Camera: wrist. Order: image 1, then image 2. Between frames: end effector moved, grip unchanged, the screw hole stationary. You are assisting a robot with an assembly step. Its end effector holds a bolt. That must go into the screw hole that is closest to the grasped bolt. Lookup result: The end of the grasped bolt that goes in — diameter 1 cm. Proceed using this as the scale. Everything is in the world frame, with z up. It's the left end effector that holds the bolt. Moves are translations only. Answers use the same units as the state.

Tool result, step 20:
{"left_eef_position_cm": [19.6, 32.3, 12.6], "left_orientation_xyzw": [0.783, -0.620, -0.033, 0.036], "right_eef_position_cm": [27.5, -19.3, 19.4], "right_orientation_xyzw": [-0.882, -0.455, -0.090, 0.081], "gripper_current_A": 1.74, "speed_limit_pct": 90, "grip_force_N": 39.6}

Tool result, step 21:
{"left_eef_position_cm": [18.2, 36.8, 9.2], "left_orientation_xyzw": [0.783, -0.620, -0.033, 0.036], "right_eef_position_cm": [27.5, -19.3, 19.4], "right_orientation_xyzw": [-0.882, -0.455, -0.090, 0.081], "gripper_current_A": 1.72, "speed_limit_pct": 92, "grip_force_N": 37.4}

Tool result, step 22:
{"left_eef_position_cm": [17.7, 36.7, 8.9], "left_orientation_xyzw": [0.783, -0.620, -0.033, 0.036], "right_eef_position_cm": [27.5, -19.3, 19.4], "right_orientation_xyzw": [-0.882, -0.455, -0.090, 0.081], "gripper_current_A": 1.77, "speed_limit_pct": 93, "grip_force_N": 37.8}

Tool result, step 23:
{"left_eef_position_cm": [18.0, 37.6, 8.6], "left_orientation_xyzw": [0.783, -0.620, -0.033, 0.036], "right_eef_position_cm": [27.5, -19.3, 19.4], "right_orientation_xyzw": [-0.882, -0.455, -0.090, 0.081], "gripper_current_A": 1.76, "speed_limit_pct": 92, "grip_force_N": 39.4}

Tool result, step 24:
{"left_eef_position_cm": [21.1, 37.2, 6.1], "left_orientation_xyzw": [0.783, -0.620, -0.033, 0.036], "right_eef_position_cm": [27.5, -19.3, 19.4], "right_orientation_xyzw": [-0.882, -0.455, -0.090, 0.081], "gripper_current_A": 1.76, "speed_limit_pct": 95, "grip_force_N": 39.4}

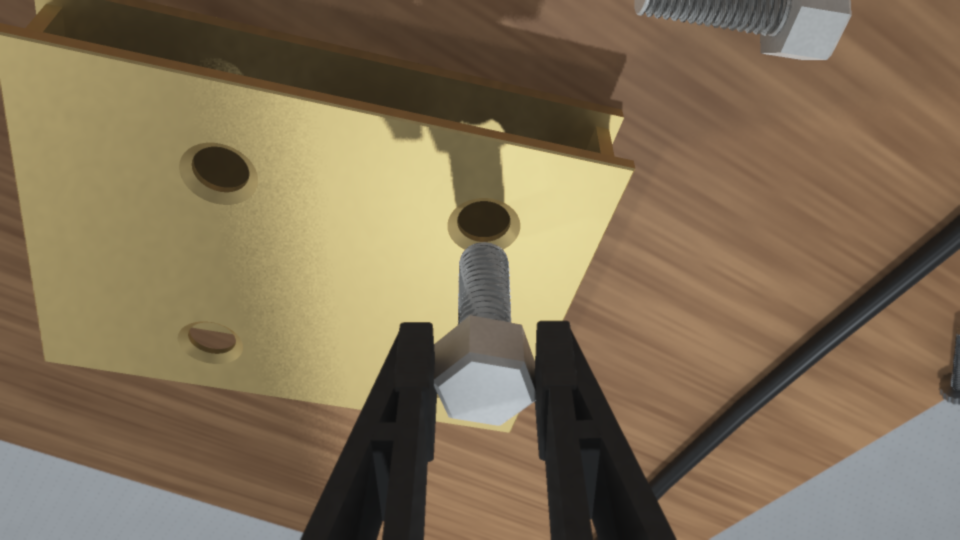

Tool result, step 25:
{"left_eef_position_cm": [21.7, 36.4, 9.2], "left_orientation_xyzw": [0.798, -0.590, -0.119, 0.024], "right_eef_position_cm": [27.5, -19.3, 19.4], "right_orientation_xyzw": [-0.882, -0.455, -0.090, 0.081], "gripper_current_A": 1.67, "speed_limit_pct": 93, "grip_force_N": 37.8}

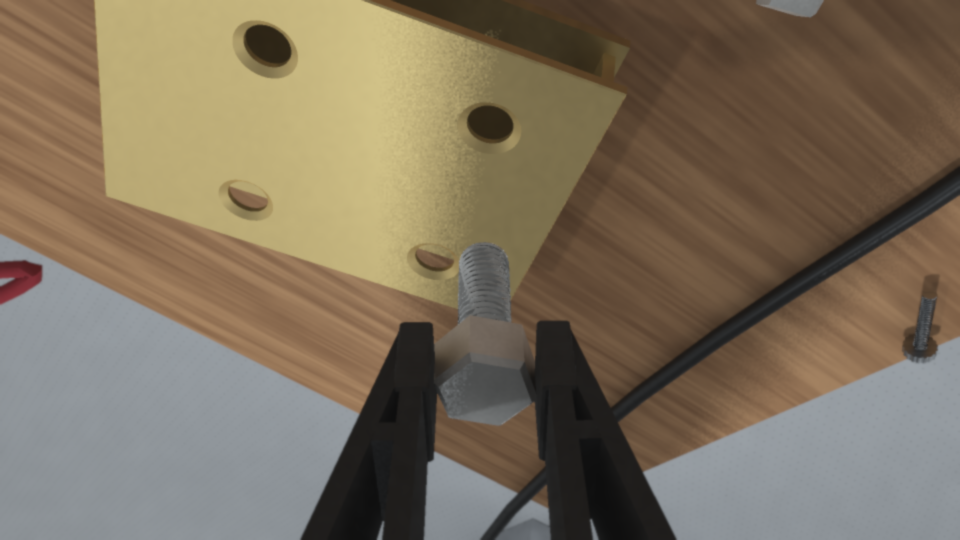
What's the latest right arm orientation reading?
[-0.882, -0.455, -0.090, 0.081]
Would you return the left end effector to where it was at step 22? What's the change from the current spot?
[-4.0, 0.3, -0.3]
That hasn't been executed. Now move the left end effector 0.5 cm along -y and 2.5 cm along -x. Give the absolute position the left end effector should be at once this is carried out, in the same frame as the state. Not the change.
[19.2, 35.9, 9.2]
